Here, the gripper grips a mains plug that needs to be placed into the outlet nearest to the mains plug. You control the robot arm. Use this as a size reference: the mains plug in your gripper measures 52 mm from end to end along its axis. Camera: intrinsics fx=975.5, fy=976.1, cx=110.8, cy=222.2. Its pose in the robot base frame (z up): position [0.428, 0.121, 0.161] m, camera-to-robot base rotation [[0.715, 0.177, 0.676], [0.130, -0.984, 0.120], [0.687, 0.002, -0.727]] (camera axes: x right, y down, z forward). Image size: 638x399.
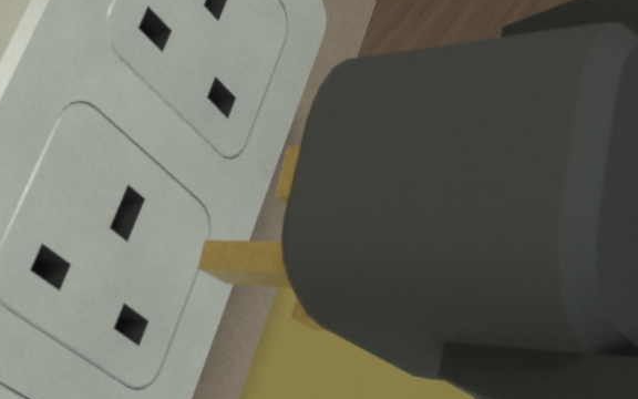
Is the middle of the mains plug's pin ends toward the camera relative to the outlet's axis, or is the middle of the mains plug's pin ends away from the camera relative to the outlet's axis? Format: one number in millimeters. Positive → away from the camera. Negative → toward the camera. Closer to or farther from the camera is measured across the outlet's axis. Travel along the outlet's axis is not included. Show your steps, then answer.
Tip at (275, 224), outlet at (112, 249)
Gap along the axis ≈ 40.5 mm
Pushed straight in, it lands at (86, 224)
Its miss has a component of 26.3 px toward the camera
Scale that way ≈ 4.18 px/mm
Offset = 26.3 / 4.18 = 6.3 mm
Answer: -6.3
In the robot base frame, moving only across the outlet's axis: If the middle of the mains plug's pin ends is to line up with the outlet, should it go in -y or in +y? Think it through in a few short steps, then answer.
Move down in the image ≈ 4.4 mm, along [0.15, -0.99, 0.00]
Move away from the camera ≈ 6.3 mm, along [0.99, 0.15, 0.00]
y: 4.4 × -0.99 + 6.3 × 0.15 = -3.4 mm
Answer: -y
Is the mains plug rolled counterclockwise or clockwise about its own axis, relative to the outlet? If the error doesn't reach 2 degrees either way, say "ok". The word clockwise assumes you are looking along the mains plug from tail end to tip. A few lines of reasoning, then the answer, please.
Across its tip, its midline runs from (257, 301) to (292, 151)
Matched to the outlet, that would run from (249, 296) to (299, 157)
So it's rolled about 9° counterclockwise
Answer: Counterclockwise
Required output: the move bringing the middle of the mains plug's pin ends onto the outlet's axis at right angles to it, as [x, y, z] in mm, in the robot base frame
[6.9, -3.4, 0.0]
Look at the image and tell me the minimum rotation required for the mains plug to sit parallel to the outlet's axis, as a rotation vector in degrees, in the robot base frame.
[0, 0, 0]
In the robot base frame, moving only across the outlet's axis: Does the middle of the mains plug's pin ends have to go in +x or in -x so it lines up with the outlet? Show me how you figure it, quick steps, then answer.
Move down in the image ≈ 4.4 mm, along [0.15, -0.99, 0.00]
Move away from the camera ≈ 6.3 mm, along [0.99, 0.15, 0.00]
x: 4.4 × 0.15 + 6.3 × 0.99 = 6.9 mm
Answer: +x
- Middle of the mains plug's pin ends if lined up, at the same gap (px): (300, 255)
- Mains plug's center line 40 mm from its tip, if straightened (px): (559, 226)
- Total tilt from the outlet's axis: 0 degrees
